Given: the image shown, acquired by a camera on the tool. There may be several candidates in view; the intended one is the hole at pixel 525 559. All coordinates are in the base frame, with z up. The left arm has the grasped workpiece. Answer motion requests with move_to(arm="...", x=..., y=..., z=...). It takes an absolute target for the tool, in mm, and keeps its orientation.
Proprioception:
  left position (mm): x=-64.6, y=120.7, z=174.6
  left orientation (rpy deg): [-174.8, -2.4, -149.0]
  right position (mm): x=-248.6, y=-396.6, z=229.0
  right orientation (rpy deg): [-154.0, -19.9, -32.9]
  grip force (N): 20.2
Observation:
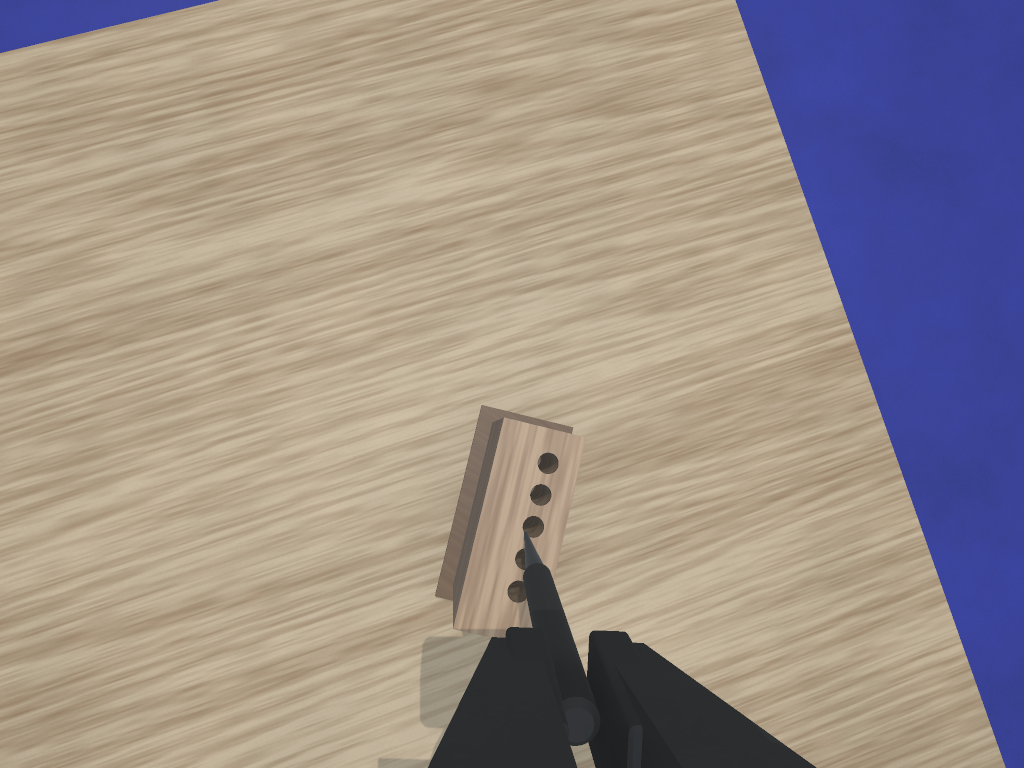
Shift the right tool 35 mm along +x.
move_to(arm="right", x=-213.6, y=-396.6, z=229.0)
